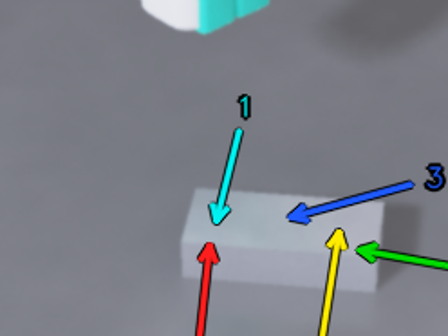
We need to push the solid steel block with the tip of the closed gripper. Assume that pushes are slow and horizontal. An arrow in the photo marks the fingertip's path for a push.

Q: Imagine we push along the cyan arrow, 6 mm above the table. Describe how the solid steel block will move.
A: It slides, and turns counterclockwise by about 40° (seen from above).
